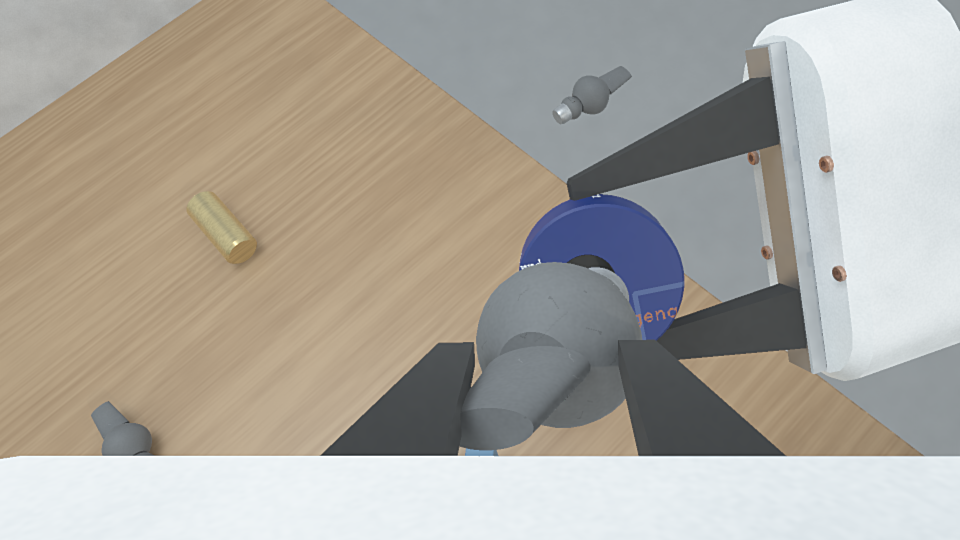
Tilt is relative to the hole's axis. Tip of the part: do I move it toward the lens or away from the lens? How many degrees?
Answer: Toward the lens, 5.2°
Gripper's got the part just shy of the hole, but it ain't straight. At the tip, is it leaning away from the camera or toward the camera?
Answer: Away
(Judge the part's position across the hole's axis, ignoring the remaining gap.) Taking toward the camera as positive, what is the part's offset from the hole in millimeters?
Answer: 9.6 mm
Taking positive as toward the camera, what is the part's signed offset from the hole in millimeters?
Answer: +9.6 mm
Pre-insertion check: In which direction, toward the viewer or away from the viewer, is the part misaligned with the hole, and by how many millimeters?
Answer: Toward the viewer, 9.6 mm
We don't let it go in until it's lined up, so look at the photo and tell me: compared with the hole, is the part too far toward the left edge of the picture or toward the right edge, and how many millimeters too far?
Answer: Toward the right edge, 2.4 mm
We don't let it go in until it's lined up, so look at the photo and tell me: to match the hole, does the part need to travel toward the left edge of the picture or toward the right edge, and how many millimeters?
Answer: Toward the left edge, 2.4 mm
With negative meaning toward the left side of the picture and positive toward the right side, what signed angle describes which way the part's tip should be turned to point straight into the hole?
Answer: -16.8°
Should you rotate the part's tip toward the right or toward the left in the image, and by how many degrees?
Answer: Toward the left, 16.8°
